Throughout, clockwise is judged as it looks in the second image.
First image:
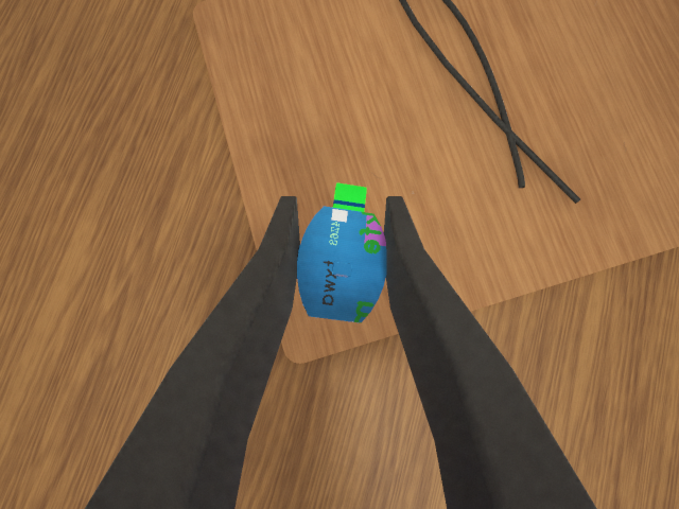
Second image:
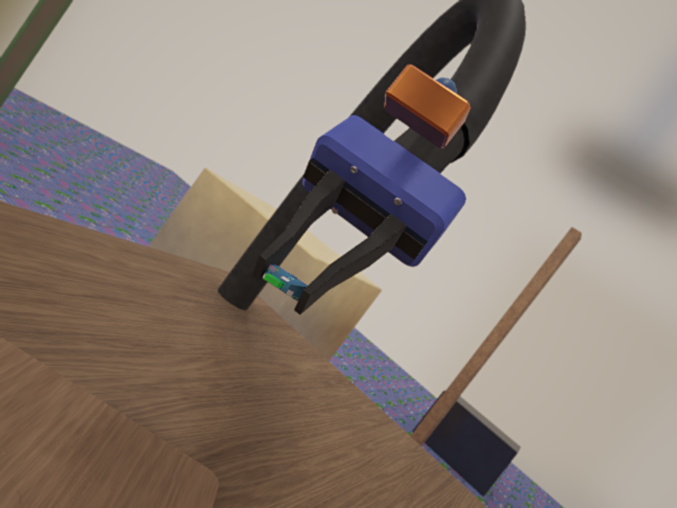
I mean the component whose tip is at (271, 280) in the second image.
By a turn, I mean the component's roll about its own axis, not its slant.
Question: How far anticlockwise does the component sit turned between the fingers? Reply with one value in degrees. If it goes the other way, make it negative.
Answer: 6
